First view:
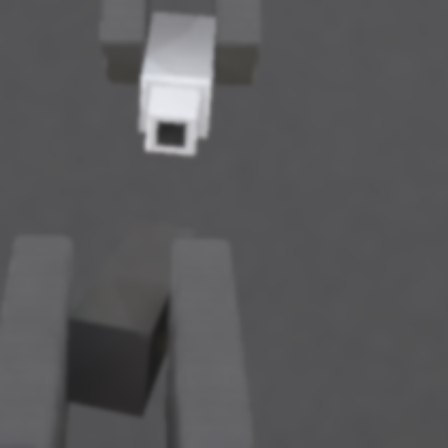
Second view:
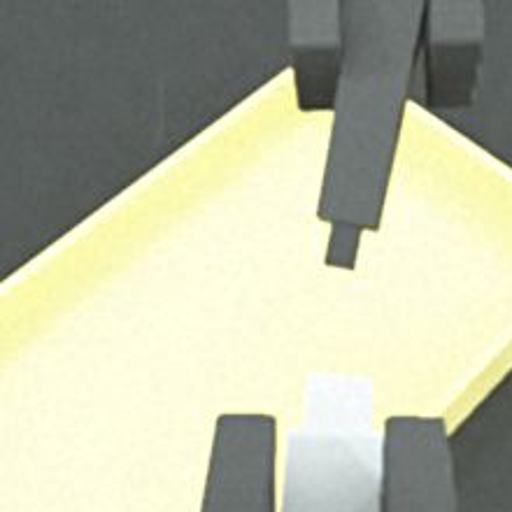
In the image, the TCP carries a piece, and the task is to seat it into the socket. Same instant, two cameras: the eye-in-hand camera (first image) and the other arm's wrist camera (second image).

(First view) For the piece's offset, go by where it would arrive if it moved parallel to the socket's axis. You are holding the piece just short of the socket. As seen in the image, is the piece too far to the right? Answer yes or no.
Yes
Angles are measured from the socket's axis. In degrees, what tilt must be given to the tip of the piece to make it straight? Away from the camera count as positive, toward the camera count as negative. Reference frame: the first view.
-19°
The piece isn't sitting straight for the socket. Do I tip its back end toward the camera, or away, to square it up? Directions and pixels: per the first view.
Away
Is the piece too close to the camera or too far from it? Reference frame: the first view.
Too far
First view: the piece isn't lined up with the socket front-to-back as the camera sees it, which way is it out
back, away from the camera
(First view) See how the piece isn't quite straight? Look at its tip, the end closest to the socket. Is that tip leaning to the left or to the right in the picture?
Right
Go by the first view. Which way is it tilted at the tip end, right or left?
right
